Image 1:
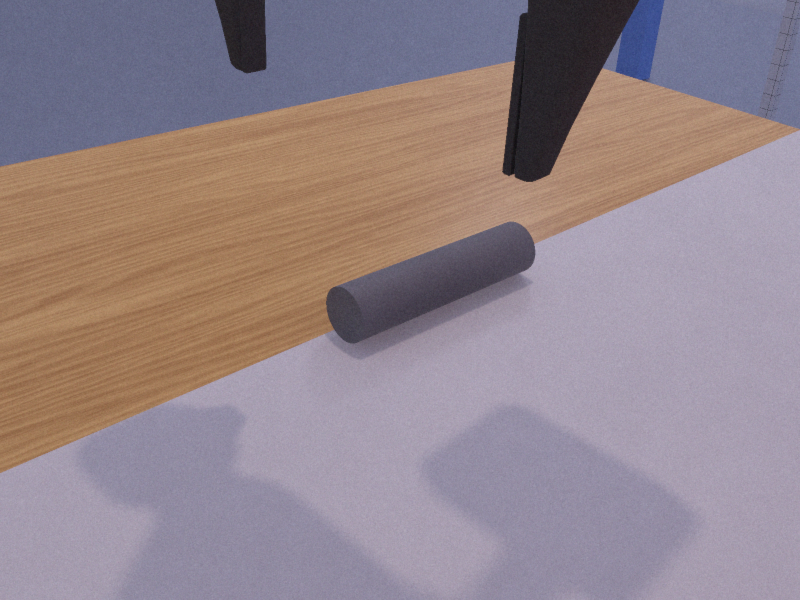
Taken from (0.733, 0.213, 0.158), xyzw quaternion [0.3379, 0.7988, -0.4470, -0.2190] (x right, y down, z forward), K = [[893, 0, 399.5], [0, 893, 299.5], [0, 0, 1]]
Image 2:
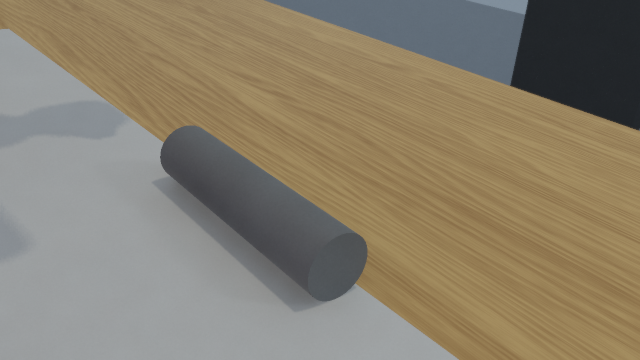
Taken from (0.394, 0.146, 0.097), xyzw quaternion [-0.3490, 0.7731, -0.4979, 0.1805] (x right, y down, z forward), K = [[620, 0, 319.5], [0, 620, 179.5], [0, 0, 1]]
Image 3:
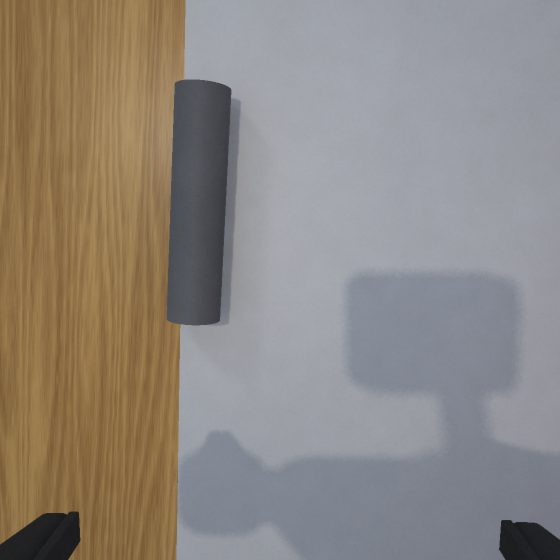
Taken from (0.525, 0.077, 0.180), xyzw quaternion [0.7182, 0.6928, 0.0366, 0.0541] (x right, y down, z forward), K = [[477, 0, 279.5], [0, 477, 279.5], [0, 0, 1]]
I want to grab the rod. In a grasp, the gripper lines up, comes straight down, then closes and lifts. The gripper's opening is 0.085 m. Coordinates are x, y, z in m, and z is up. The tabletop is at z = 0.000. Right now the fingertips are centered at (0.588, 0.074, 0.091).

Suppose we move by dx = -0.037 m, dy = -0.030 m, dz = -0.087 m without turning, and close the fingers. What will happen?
It's held firmly, and lifts cleanly.

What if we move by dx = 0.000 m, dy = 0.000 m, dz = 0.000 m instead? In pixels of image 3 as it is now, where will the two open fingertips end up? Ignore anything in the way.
(79, 525) and (498, 533)

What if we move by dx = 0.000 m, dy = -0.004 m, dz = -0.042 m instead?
(128, 434) and (420, 438)

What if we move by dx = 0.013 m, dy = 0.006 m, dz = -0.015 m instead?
(136, 534) and (496, 541)
